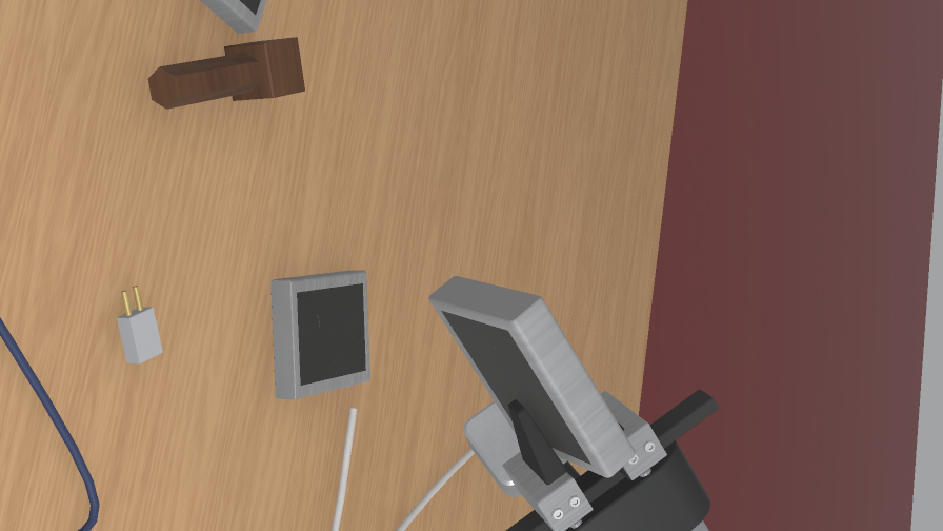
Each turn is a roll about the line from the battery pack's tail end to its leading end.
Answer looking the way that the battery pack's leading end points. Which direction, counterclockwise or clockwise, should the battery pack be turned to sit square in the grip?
counterclockwise

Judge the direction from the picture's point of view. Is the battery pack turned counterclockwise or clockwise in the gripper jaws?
counterclockwise

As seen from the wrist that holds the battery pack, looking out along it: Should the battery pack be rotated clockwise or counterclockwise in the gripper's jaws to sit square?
counterclockwise
